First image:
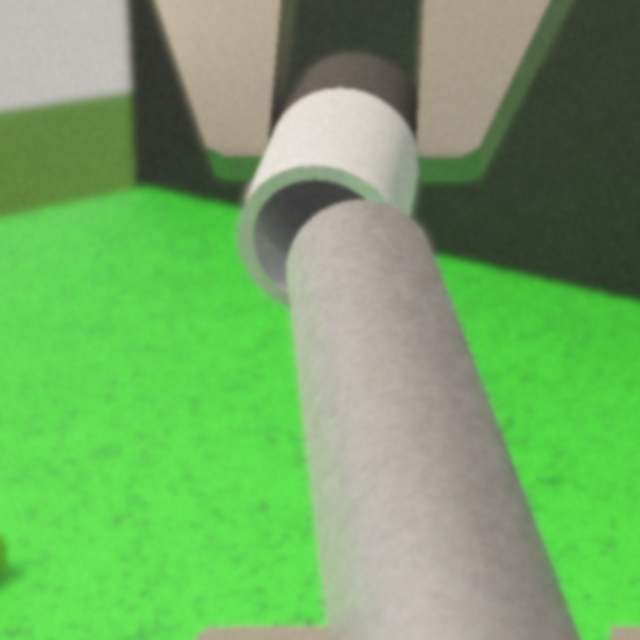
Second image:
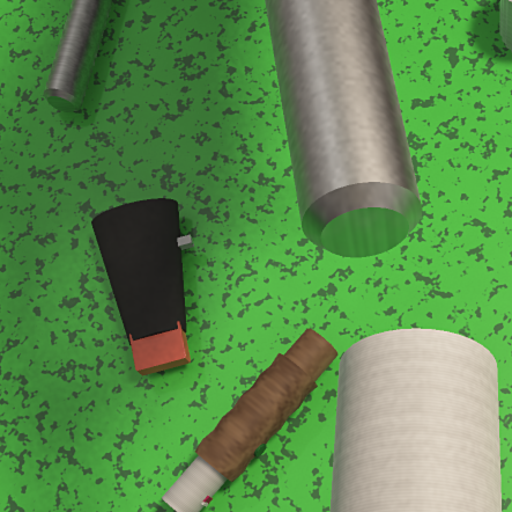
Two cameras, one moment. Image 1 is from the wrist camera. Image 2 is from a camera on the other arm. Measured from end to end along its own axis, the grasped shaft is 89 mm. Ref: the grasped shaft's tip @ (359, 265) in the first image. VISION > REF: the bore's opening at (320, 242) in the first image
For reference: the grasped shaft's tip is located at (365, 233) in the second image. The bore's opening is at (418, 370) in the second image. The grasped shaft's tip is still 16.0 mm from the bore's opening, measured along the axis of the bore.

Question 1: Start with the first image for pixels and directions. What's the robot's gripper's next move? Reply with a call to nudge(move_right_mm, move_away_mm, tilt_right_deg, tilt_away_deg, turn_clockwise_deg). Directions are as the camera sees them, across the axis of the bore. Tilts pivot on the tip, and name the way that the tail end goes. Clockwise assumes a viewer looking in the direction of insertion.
nudge(-4.6, 6.8, -9, 9, 0)
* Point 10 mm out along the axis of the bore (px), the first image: (307, 283)
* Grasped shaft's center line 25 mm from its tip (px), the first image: (383, 361)
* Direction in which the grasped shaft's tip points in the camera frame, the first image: [-0.17, -0.44, 0.88]
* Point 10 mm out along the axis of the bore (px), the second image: (419, 299)
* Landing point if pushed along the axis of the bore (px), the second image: (359, 348)
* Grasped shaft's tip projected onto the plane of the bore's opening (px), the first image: (375, 200)
